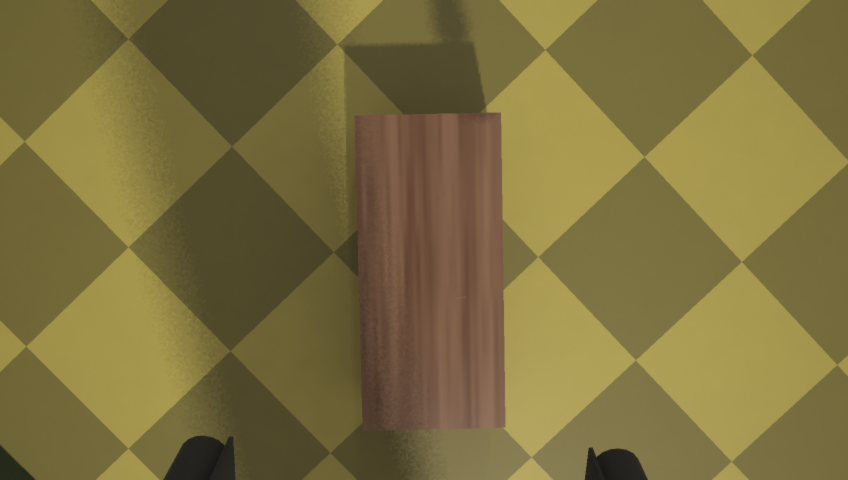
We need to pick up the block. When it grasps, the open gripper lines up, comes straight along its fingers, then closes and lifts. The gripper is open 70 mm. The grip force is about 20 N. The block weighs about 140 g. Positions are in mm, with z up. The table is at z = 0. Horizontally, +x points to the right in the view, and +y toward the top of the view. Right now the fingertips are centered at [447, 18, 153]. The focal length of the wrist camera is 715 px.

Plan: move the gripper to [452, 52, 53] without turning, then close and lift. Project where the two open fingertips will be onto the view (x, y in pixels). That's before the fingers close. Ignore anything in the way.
[323, 248] and [531, 255]

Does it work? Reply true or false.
false

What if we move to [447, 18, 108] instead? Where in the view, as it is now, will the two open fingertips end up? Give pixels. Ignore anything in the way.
[278, 395] and [546, 403]

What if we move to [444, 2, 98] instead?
[274, 441] and [526, 449]

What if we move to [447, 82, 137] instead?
[249, 136] and [572, 148]

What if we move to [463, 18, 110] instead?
[336, 397] and [606, 405]

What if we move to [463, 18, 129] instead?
[329, 420] and [629, 429]
